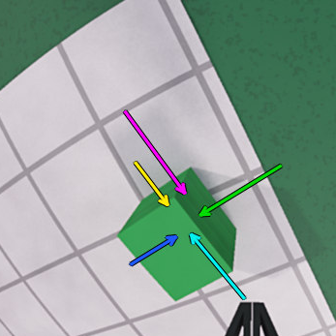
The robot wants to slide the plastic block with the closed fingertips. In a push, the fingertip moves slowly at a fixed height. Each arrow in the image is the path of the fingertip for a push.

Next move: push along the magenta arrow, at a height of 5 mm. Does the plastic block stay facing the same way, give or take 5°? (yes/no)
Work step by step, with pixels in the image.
The push goes from (125, 111) to (184, 192).
In the image, it goes mostly down.
The center of mass is at (182, 232). Projected to the push's height, it's at (187, 219).
The push's line passes right of the center of mass.
Pushing down, right of the center of mass, turns it clockwise.
Answer: no
